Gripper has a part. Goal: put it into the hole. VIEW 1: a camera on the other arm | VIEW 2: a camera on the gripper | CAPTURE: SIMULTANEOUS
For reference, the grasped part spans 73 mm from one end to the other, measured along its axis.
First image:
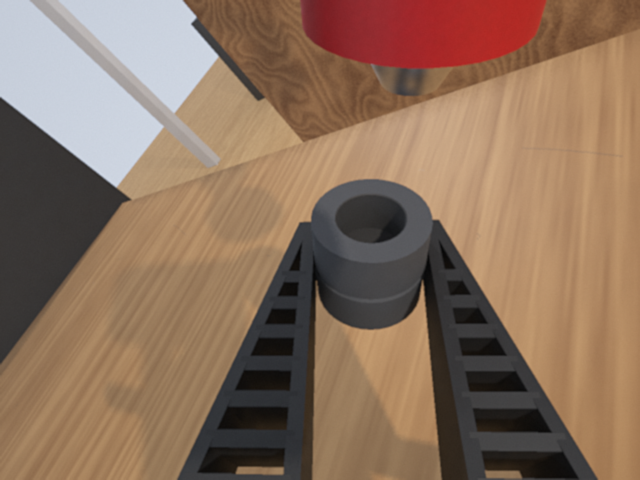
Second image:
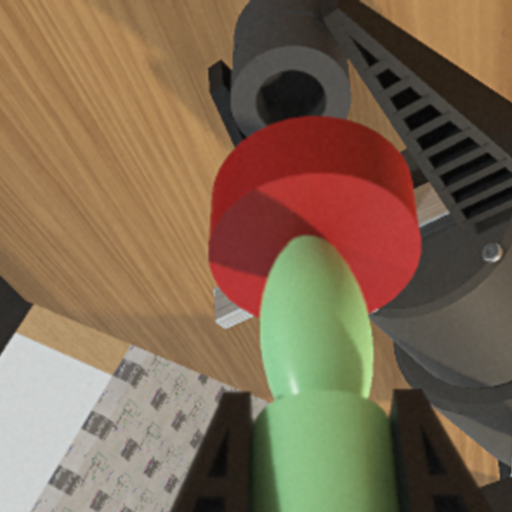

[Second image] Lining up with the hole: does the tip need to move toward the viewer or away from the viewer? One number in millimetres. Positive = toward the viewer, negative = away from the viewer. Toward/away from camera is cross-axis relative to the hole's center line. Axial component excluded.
-6

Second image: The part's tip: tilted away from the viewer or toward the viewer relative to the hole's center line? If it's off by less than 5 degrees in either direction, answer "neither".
neither

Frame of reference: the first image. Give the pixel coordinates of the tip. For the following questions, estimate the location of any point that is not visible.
[410, 81]

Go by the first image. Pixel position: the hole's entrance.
[371, 216]

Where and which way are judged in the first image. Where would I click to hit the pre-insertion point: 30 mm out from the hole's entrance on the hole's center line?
[375, 76]

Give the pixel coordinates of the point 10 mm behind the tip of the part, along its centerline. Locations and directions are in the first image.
[416, 17]

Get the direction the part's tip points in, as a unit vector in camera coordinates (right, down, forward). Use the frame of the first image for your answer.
[0.05, 0.69, 0.72]

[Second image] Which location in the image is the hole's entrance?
[290, 103]

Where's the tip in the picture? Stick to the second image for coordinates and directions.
[309, 163]

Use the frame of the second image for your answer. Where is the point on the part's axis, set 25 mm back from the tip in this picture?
[313, 265]

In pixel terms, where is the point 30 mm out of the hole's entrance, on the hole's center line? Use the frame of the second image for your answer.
[293, 203]

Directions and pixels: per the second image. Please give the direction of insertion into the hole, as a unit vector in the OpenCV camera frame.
[0.02, -0.83, 0.55]

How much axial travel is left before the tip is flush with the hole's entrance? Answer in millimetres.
27 mm

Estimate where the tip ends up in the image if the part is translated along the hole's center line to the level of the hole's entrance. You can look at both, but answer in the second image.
[305, 73]

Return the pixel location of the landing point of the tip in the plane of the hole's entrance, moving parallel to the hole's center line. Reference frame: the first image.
[398, 204]
